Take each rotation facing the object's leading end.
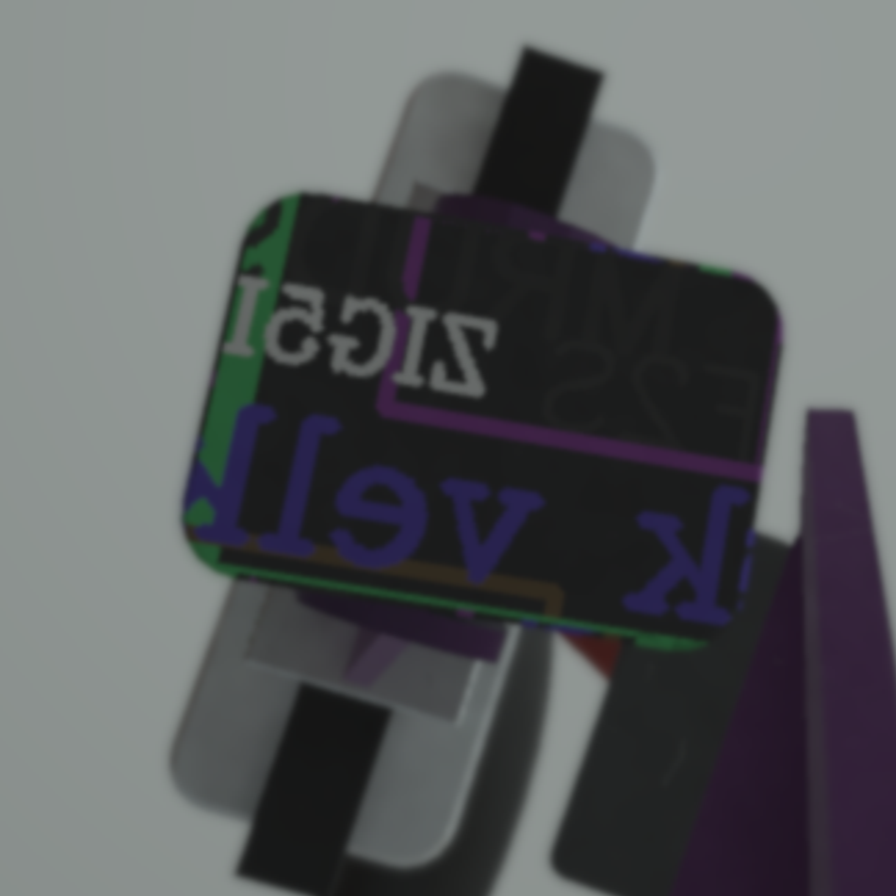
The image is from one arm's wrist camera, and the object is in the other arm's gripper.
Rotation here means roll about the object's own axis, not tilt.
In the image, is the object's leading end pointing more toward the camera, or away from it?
toward

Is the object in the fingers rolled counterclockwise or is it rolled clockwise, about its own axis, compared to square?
counterclockwise

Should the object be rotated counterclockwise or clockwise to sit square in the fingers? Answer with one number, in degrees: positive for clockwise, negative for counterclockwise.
8
